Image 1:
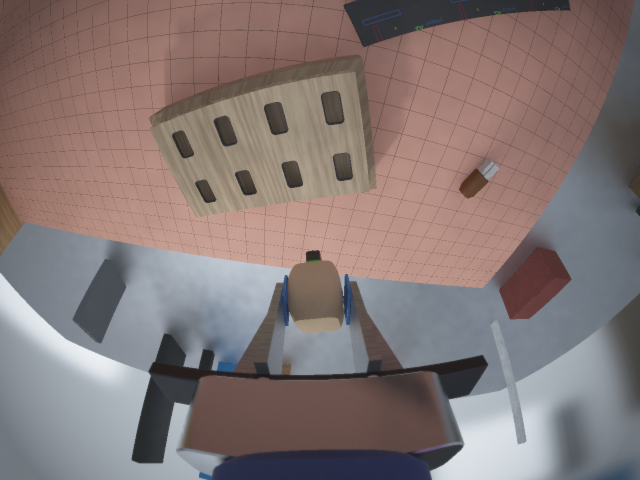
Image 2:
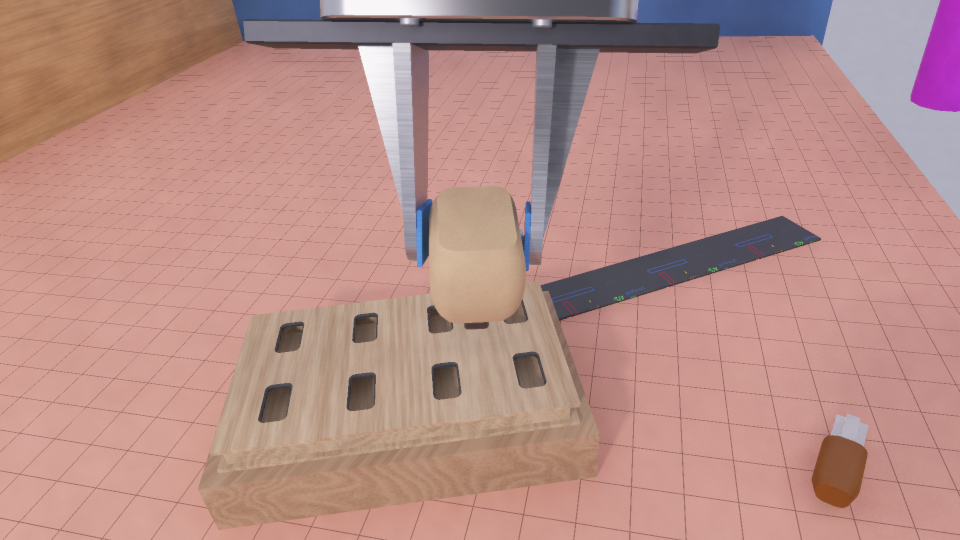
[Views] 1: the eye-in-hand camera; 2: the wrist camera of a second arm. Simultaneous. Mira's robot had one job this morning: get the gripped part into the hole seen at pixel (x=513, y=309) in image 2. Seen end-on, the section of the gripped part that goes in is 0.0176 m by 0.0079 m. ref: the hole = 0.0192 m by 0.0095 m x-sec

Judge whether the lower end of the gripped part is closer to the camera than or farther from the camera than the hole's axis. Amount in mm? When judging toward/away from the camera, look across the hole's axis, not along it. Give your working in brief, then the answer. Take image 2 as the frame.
Image 2: tip at (474, 309), hole at (513, 309)
Image 1: tip at (314, 258), hole at (332, 108)
Let g be the gap along the axis, d the offset away from image 2's camera, and s the offset to the right in image 2
s ≈ -14.6 mm
In image 2 it looks 0.6 mm out along the axis: 0.79 g + 0.61 d + 0.02 s = 0.6
In image 1 it looks 80.6 mm out along the axis: 0.29 g - 0.96 d - 0.04 s = 80.6
Solving: g = 53.1 mm, d = -67.3 mm
Final answer: Closer, 67.3 mm
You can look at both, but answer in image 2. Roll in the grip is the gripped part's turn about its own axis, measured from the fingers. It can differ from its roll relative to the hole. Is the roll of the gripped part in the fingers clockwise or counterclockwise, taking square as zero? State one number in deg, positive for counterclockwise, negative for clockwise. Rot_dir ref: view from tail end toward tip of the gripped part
8
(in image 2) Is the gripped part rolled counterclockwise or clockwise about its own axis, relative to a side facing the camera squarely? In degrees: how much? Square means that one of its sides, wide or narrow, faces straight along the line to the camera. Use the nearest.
Counterclockwise, 4 degrees
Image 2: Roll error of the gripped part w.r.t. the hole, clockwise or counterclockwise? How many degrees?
Clockwise, 3 degrees
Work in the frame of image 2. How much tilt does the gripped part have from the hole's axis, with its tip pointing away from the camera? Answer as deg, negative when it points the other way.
12
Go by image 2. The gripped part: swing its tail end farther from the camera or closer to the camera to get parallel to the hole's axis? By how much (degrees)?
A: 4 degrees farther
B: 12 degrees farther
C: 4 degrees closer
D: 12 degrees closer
B
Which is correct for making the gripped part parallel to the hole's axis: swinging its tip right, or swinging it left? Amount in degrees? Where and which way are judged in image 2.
Right, 4 degrees
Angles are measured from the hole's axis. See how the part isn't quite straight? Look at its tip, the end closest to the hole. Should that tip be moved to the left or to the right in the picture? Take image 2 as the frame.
Right
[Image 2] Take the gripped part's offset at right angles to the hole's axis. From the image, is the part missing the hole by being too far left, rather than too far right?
Yes
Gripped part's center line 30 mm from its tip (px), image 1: (317, 308)
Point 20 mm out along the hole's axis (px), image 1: (333, 119)
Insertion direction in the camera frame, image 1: [0.03, -0.70, 0.71]
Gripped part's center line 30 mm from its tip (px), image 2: (475, 241)
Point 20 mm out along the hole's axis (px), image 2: (511, 273)
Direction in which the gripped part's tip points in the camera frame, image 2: [-0.01, 0.69, 0.72]
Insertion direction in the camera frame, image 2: [0.07, 0.83, 0.56]
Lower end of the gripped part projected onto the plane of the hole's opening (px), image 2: (484, 422)
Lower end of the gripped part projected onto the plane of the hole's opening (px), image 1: (318, 201)
